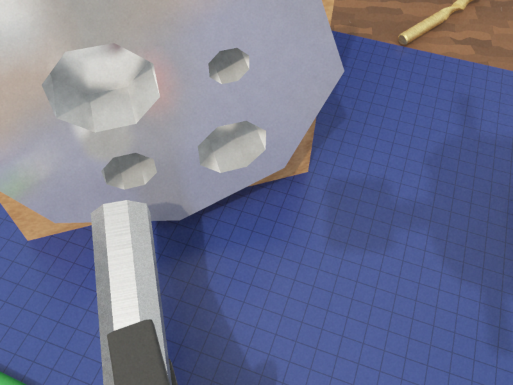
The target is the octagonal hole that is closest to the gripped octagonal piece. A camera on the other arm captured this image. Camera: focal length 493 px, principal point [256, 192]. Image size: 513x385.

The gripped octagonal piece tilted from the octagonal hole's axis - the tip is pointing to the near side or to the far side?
near side
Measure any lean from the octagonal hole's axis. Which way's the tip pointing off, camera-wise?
Toward the camera.
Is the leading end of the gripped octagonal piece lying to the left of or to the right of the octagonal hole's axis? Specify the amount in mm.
7.1 mm left
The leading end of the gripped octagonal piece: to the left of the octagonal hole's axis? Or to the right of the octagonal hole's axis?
left
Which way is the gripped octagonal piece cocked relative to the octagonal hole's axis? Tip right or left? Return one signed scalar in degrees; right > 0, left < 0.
4
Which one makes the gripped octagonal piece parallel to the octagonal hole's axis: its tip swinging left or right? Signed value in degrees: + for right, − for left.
-4
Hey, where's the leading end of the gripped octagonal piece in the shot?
[121, 212]
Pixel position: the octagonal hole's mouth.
[129, 171]
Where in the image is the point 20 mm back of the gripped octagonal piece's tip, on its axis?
[125, 255]
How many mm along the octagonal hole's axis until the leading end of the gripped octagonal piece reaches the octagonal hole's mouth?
22.1 mm
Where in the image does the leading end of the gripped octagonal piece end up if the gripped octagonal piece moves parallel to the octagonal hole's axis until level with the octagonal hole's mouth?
[114, 174]
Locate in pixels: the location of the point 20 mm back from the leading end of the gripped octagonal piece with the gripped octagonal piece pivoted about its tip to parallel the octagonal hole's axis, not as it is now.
[128, 250]
